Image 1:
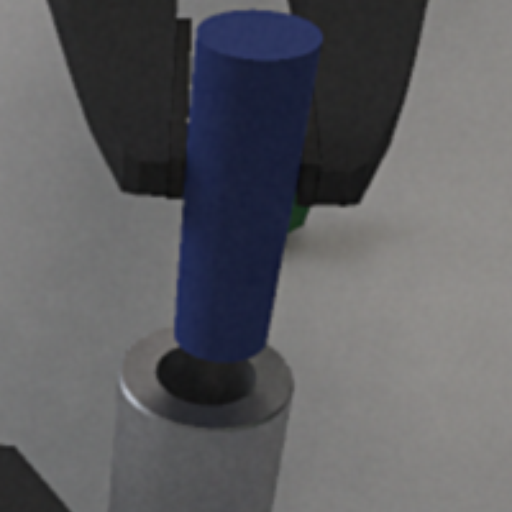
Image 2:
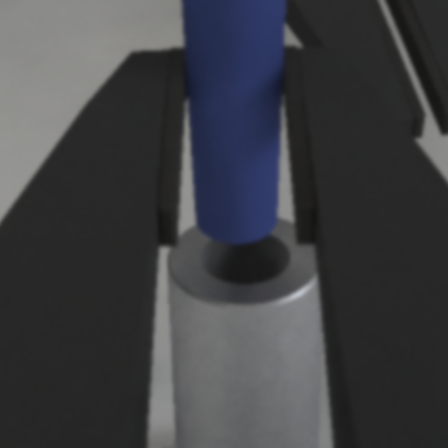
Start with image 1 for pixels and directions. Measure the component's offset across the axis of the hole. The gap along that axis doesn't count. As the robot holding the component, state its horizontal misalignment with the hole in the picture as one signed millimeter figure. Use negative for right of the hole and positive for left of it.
-1 mm
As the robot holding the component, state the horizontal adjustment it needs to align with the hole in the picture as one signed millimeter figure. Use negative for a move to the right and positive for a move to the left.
+1 mm
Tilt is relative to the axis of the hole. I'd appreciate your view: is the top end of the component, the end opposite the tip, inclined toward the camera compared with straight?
No
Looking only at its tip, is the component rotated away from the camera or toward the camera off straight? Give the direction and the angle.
Toward the camera, 2°
